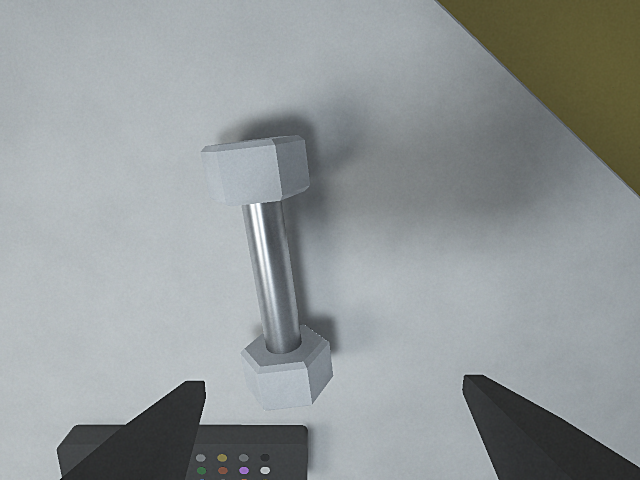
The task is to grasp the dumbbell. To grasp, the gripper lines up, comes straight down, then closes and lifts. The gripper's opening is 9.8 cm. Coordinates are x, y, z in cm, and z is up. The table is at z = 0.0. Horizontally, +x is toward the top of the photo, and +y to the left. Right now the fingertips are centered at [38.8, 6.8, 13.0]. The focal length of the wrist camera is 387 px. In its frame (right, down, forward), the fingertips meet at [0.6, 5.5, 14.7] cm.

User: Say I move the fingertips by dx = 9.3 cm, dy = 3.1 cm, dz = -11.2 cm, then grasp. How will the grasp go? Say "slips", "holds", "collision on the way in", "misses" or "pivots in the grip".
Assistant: slips
